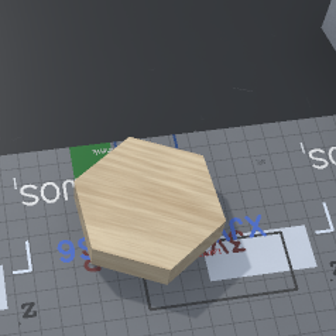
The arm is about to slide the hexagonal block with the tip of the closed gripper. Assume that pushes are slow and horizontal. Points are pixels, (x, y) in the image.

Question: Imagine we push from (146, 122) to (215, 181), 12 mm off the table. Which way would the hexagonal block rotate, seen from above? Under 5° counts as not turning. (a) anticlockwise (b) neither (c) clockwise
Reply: c
